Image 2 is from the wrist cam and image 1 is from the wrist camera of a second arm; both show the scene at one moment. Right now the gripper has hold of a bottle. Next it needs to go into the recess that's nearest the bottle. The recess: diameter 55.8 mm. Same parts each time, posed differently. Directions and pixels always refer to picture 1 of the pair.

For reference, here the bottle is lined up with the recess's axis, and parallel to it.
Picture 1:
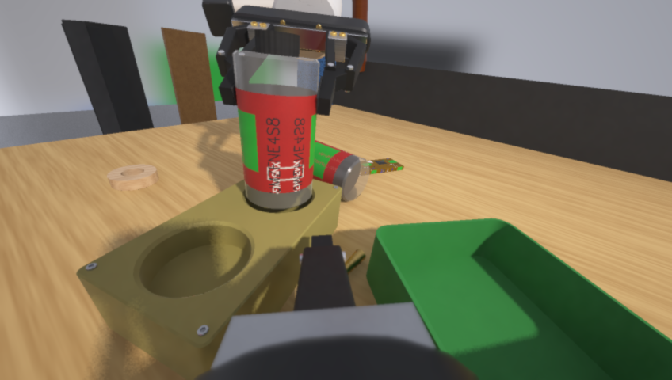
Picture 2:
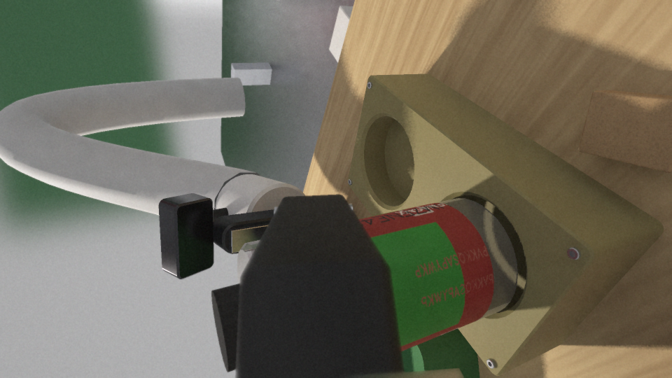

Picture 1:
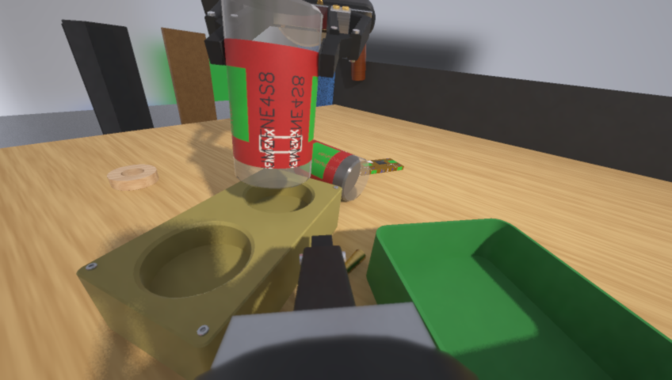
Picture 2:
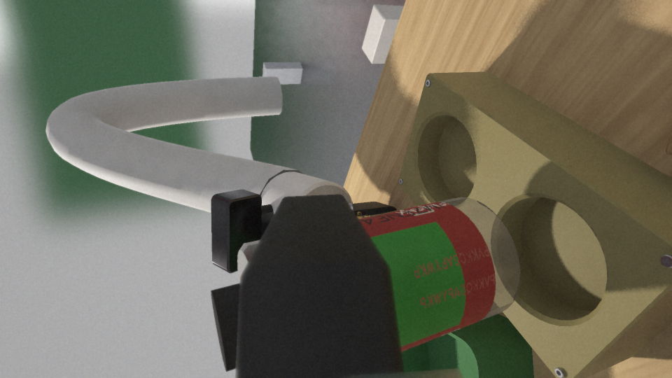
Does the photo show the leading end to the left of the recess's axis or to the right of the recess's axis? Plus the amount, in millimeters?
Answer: 4 mm left
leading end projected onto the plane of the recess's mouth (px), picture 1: (274, 202)
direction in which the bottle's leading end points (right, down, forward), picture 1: [-0.12, 0.89, 0.44]
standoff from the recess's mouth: 25 mm

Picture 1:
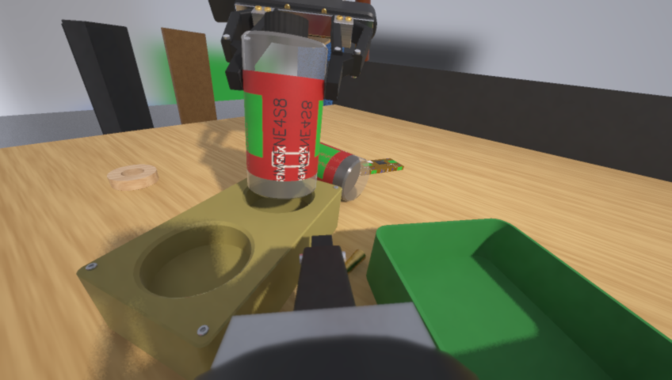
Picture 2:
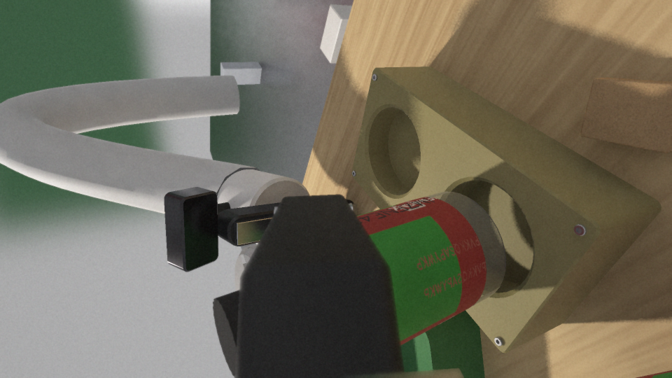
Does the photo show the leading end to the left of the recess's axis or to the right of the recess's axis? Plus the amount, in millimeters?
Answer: 3 mm right
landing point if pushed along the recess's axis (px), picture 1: (282, 195)
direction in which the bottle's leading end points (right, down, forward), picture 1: [-0.11, 0.91, 0.40]
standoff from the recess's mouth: 9 mm

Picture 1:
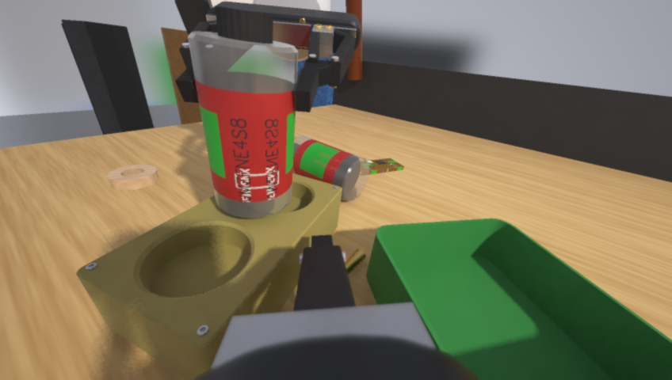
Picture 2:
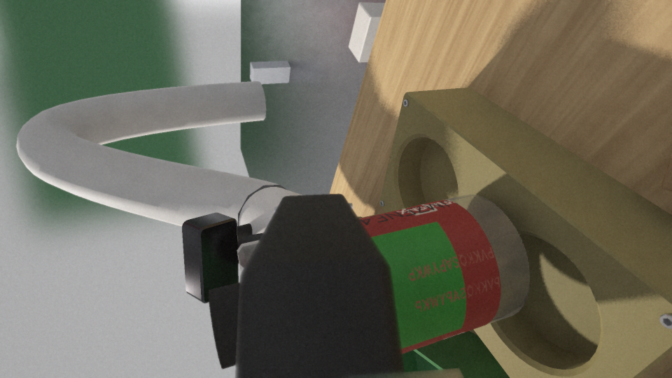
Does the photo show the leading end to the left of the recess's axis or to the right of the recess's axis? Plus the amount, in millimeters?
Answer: 19 mm left
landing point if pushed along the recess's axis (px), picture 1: (255, 203)
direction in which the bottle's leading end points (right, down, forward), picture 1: [-0.14, 0.82, 0.55]
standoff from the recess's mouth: 6 mm

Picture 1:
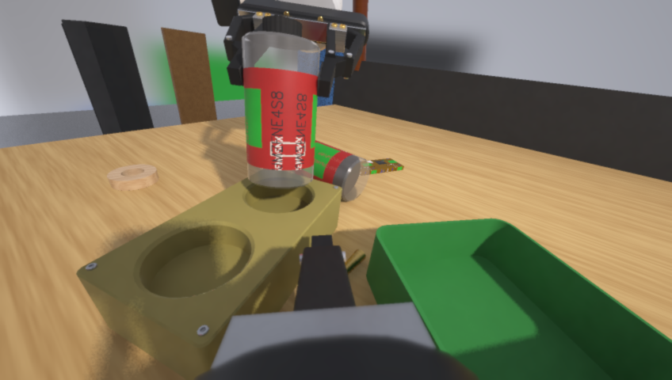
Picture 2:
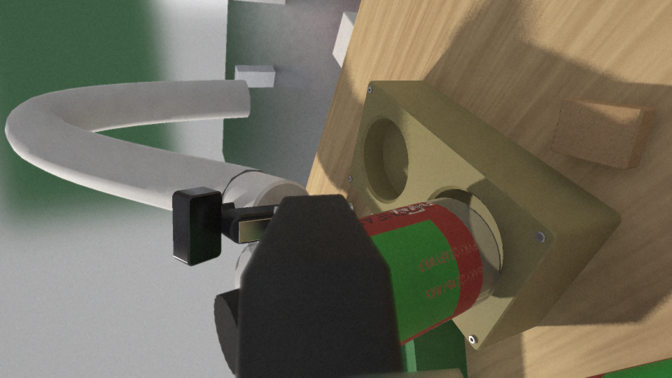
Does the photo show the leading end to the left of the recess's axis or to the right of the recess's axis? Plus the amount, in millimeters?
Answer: 1 mm right
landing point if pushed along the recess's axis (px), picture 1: (281, 188)
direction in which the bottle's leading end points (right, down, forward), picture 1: [-0.08, 0.94, 0.34]
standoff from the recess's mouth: 10 mm

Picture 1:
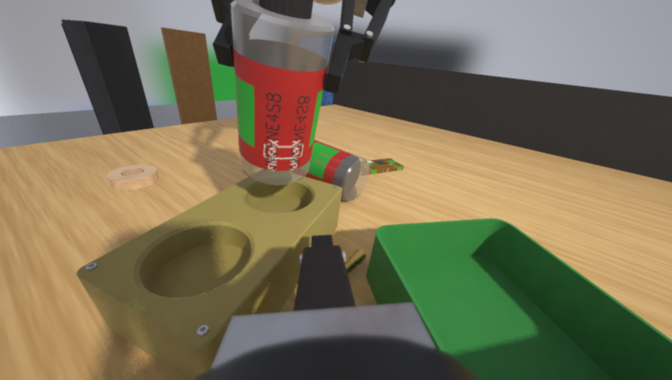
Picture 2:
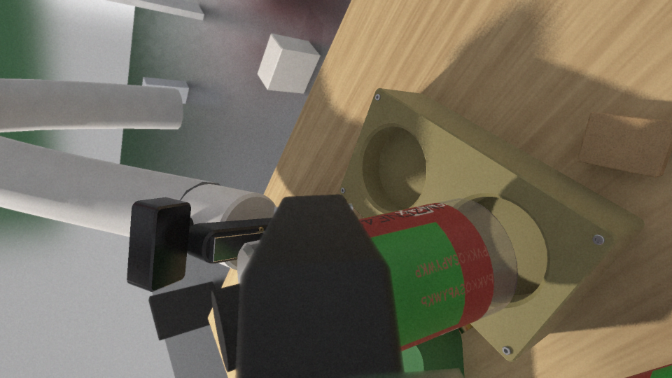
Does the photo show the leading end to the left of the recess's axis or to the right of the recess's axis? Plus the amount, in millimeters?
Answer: 3 mm left
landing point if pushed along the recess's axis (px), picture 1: (276, 190)
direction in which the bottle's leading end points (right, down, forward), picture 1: [-0.22, 0.72, 0.65]
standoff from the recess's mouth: 24 mm
